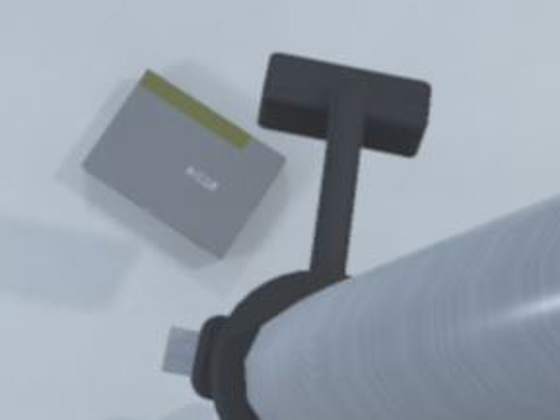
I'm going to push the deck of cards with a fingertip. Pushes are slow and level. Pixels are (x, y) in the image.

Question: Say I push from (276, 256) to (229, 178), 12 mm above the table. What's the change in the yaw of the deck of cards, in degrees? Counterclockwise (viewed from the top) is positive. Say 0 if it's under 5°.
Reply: 15
